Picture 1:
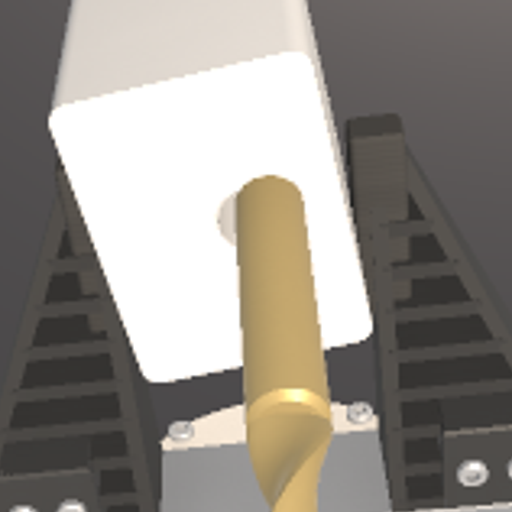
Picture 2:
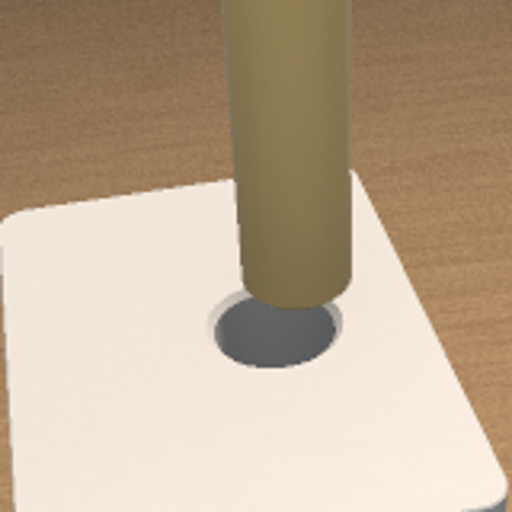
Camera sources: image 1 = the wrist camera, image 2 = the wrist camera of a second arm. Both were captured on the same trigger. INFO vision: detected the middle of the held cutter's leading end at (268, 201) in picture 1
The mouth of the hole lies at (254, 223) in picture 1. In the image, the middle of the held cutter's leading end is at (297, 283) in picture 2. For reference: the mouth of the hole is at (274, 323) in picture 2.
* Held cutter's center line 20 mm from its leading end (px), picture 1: (277, 298)
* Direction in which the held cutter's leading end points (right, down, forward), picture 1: [-0.03, -0.60, 0.80]
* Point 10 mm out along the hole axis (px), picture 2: (267, 213)
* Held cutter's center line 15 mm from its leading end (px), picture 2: (289, 113)
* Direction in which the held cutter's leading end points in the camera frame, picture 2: [0.06, 0.78, 0.62]
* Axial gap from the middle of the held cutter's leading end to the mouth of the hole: 1.0 mm
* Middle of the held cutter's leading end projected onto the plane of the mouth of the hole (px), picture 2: (297, 293)
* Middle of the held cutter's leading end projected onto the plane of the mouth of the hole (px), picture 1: (268, 197)

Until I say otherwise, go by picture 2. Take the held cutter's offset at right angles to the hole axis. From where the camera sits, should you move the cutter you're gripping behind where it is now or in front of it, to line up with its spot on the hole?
In front

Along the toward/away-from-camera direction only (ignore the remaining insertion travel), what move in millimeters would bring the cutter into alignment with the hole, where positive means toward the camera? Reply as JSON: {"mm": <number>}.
{"mm": 3.7}

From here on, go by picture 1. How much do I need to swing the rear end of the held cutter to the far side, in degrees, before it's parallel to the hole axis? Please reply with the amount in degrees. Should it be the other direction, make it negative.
-1
